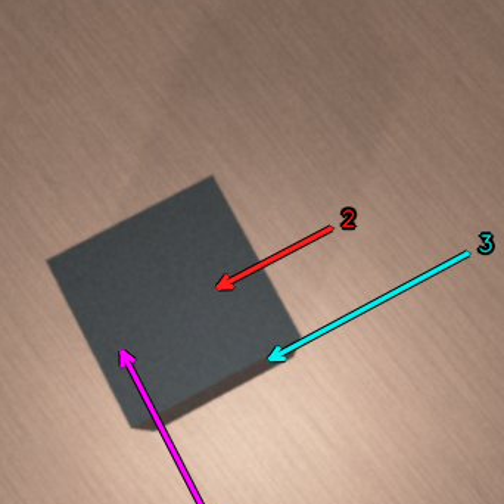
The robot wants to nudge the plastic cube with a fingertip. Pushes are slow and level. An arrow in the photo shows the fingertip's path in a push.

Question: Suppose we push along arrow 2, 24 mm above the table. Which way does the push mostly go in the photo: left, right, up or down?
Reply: left

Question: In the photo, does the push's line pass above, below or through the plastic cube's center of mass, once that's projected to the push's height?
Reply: Through it

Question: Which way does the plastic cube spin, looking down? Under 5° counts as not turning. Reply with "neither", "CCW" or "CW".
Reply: neither
